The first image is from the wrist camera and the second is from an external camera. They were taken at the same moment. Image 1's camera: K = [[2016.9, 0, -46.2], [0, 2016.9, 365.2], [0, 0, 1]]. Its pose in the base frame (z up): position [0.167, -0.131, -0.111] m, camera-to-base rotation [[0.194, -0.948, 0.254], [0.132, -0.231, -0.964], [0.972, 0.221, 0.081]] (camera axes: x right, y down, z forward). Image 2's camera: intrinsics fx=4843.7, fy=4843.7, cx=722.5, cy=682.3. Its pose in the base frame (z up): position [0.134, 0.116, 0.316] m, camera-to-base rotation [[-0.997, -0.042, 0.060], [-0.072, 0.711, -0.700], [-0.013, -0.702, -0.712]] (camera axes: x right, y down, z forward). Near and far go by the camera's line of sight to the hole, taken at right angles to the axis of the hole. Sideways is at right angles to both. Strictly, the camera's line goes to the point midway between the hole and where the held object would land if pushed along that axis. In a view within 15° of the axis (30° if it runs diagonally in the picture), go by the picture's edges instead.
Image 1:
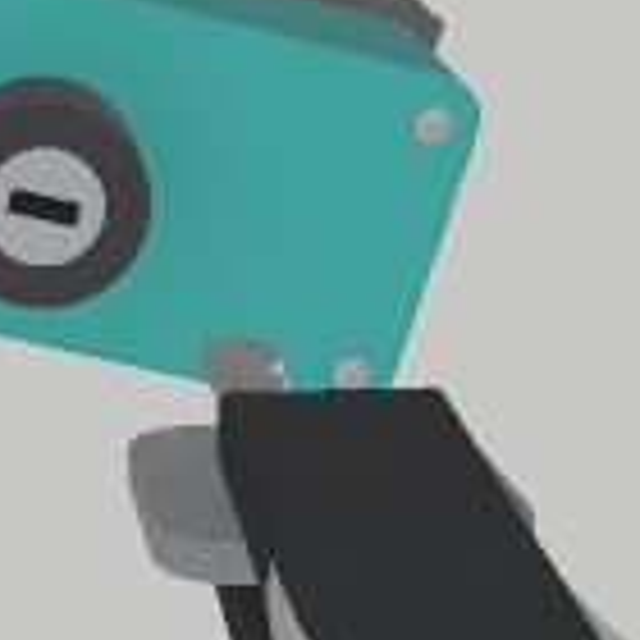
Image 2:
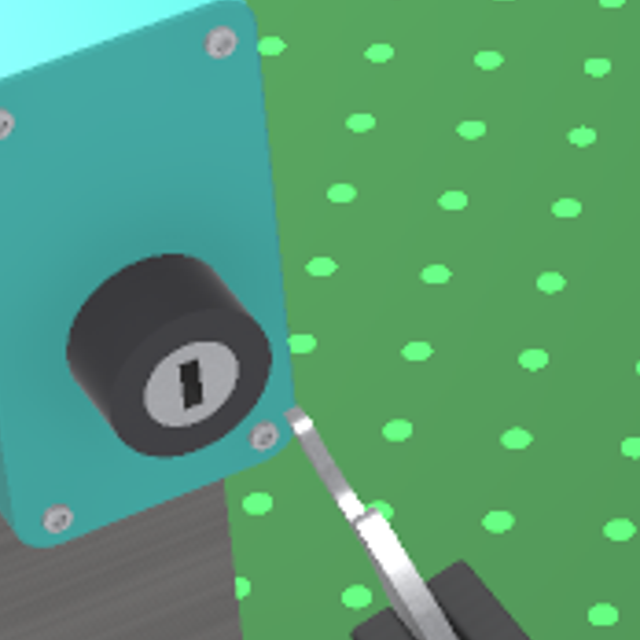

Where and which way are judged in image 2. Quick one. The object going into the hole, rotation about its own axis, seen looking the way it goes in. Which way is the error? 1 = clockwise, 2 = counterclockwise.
2
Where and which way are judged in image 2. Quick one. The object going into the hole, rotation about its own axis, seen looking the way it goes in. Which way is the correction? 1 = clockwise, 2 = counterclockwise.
1
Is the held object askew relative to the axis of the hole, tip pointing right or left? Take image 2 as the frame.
Right
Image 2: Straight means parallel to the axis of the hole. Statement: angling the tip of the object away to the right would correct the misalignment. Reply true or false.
false
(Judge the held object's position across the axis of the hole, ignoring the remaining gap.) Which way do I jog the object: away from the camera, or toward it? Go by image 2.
away
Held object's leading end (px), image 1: (232, 346)
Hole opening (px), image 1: (43, 207)
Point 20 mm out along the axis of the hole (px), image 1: (51, 267)
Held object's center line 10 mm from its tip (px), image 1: (249, 376)
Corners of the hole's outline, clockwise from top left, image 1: (11, 187), (82, 203), (75, 227), (5, 211)
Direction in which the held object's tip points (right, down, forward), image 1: [-0.02, -0.27, 0.96]
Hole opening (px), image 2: (191, 383)
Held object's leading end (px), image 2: (293, 414)
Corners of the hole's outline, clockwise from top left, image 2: (178, 364), (198, 357), (203, 402), (184, 410)
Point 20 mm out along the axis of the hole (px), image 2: (264, 476)
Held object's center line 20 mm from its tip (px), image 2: (357, 518)
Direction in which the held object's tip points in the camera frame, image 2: [-0.43, -0.64, 0.64]
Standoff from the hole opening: 29.2 mm
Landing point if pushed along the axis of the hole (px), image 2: (183, 278)
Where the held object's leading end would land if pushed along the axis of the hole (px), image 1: (198, 250)
